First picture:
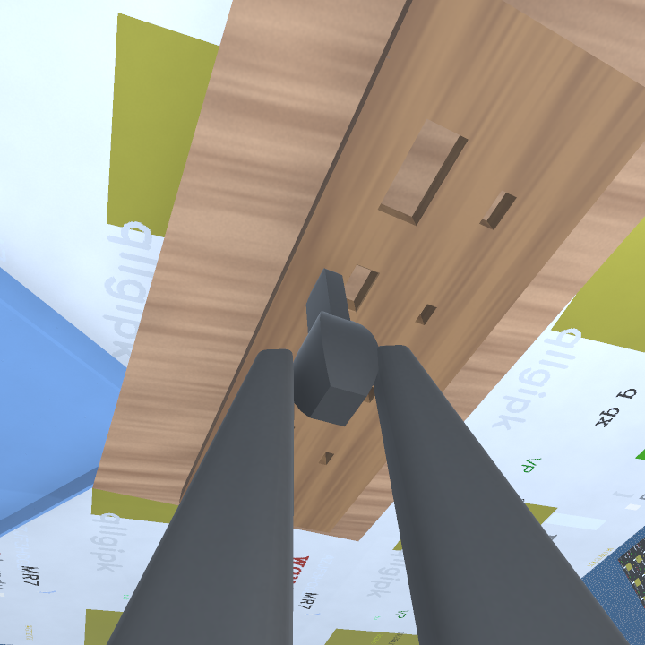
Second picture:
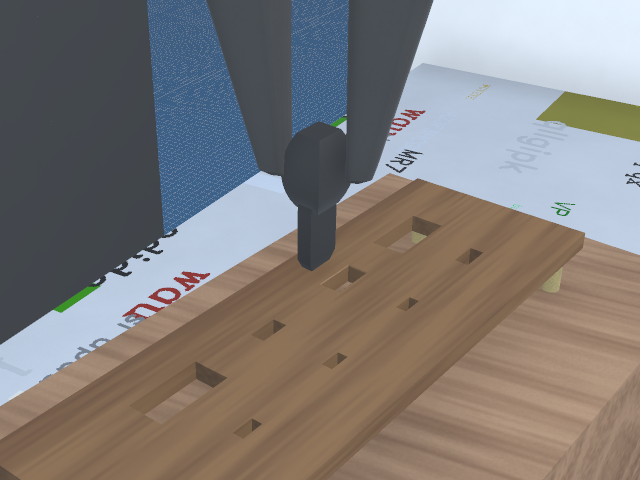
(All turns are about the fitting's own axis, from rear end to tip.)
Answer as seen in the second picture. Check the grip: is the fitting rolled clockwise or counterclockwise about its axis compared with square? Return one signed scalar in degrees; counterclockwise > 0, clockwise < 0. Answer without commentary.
-25
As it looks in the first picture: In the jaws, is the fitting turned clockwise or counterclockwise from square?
clockwise
